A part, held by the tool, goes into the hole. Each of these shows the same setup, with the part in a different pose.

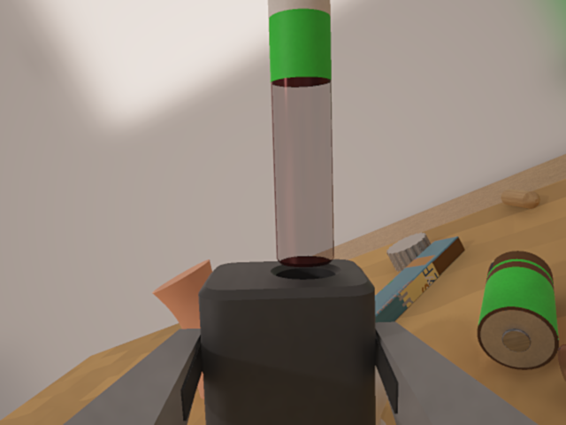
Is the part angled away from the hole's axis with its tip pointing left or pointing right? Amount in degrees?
0°
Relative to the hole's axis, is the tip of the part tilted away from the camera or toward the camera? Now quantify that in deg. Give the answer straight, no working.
0°
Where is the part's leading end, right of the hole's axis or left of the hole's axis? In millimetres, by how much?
0.0 mm
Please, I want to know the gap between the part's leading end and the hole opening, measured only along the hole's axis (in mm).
2.2 mm

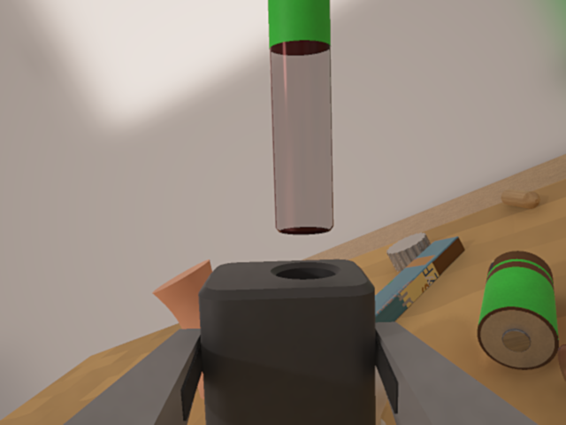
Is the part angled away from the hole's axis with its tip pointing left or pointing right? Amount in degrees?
0°
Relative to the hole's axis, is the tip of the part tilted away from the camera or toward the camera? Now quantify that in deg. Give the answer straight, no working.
0°
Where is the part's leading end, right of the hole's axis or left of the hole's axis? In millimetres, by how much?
0.0 mm
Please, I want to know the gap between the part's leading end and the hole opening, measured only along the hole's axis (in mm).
9.6 mm

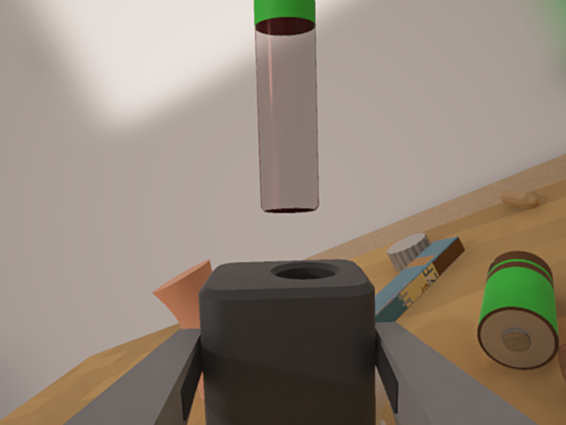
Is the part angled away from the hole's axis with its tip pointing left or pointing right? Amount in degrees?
0°
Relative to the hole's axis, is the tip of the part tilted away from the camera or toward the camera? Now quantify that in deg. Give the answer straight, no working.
0°
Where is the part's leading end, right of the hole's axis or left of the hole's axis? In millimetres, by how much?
left, 3.3 mm
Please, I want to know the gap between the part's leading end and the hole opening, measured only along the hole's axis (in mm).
14.4 mm

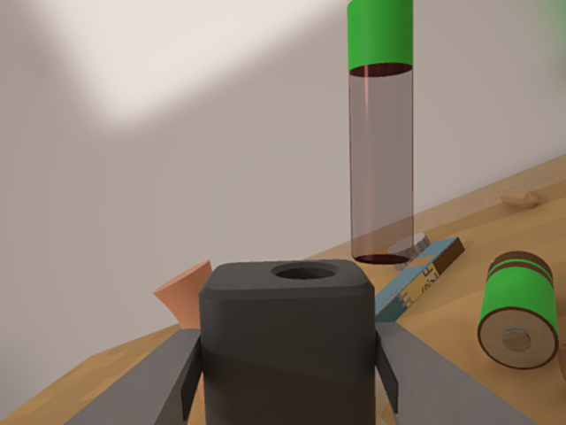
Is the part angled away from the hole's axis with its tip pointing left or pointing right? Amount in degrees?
0°
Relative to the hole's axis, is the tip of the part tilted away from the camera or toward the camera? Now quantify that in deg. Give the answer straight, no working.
toward, 2°
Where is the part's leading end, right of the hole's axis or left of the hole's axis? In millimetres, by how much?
right, 17.7 mm
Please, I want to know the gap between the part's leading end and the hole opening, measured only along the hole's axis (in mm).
3.4 mm

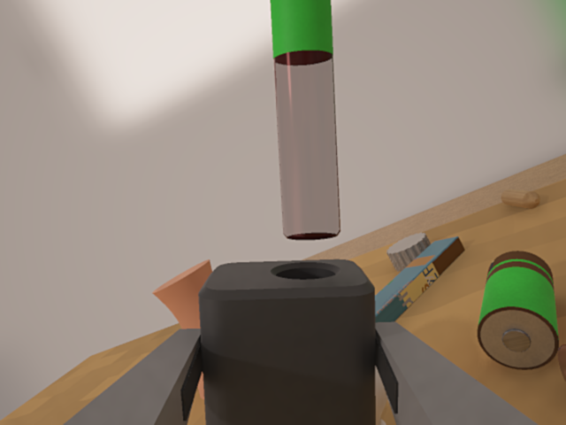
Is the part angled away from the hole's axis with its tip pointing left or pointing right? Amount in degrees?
right, 1°
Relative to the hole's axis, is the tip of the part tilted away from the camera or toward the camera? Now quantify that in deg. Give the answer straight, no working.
toward, 1°
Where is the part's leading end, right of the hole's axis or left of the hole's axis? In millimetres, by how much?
right, 1.7 mm
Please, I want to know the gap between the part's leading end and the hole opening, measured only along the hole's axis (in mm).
7.9 mm

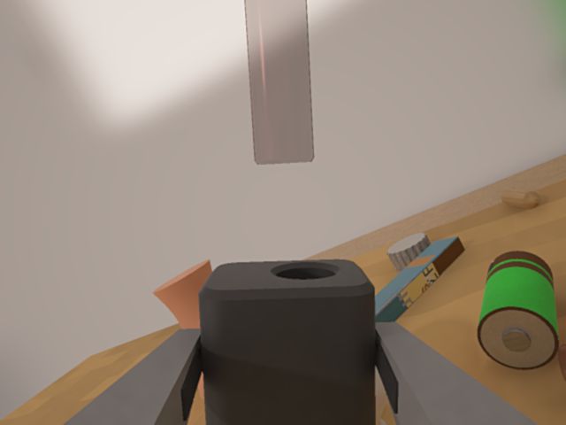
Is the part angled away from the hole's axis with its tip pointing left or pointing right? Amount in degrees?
right, 1°
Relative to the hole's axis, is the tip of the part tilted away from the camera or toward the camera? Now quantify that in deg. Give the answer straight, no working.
0°
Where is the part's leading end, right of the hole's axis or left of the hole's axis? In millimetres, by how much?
left, 4.2 mm
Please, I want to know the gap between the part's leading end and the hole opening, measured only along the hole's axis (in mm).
25.5 mm

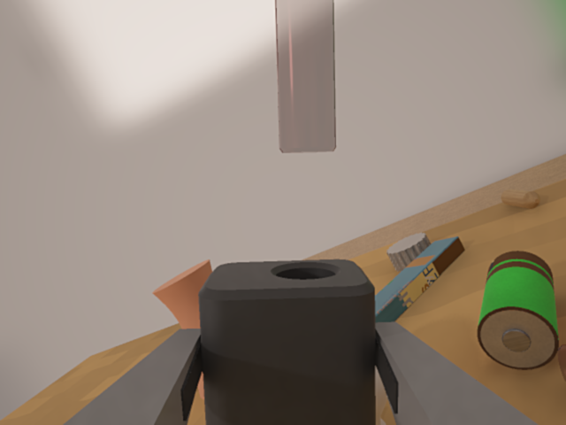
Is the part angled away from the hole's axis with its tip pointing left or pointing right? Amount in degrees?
0°
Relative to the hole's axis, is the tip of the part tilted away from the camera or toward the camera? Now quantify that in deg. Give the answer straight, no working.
0°
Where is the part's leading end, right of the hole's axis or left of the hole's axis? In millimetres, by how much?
right, 1.2 mm
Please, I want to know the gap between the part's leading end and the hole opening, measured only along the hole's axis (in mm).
28.0 mm

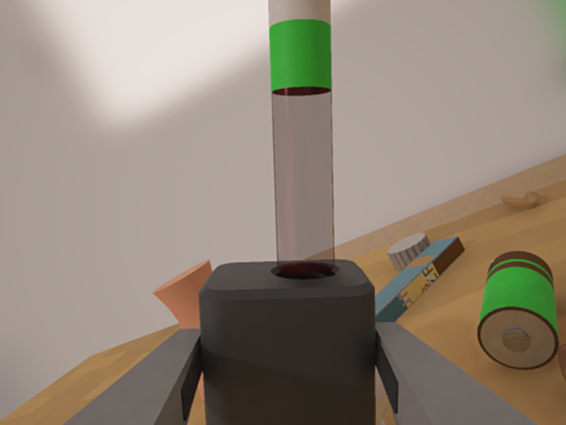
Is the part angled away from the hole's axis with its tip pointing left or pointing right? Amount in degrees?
0°
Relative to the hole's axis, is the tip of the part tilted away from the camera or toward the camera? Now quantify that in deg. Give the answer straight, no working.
0°
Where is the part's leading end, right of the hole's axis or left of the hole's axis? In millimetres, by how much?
right, 0.1 mm
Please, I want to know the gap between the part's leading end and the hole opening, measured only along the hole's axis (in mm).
0.1 mm
